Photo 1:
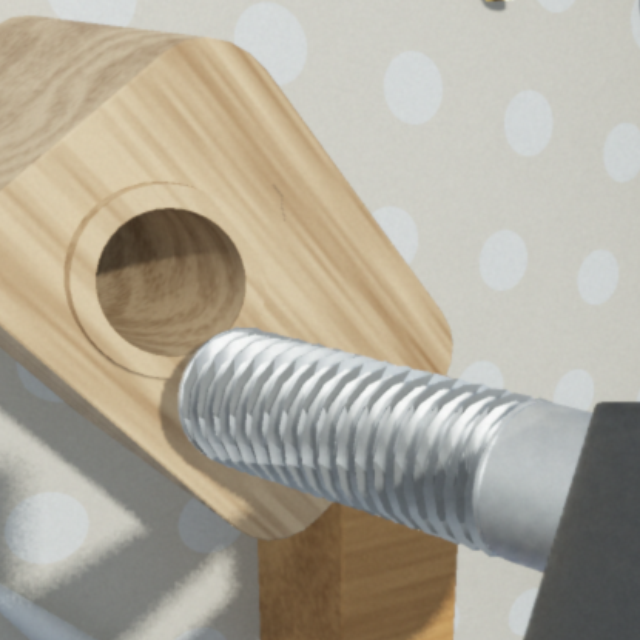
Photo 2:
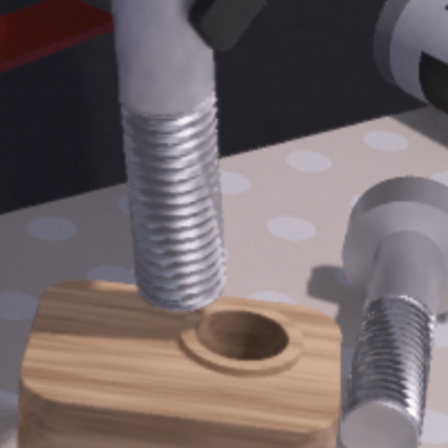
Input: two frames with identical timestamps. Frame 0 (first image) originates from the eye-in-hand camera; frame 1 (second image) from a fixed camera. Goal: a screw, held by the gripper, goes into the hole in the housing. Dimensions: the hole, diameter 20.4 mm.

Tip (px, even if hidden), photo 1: (236, 395)
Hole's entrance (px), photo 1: (174, 284)
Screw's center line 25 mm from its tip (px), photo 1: (362, 432)
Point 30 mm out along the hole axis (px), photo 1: (281, 333)
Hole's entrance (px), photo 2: (241, 334)
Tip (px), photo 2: (181, 284)
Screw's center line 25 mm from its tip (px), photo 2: (174, 195)
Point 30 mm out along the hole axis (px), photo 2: (253, 213)
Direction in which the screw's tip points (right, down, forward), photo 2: [0.12, 0.83, 0.54]
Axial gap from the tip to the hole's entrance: 7.2 mm
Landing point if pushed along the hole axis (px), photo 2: (178, 312)
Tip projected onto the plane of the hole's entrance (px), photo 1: (213, 382)
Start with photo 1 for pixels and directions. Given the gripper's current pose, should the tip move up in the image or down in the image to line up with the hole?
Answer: Up
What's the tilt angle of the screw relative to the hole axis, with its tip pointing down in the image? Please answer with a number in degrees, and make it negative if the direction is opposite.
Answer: 8
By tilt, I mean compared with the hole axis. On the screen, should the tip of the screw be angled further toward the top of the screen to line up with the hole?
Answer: Yes
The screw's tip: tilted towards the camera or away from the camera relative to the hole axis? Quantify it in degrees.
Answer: 9 deg towards
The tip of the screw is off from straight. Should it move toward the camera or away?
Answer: away
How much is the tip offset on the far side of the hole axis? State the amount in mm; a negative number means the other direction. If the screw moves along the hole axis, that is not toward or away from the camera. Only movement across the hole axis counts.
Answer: 11.7
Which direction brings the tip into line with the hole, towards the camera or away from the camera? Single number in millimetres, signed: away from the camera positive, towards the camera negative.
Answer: -11.7
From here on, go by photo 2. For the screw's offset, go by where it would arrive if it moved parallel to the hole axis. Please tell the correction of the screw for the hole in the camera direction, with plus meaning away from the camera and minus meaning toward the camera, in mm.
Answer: -6.2 mm
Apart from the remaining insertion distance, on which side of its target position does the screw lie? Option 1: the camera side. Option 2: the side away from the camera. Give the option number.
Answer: 2
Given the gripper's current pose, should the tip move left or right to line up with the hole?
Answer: Right
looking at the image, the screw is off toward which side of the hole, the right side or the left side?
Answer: the left side
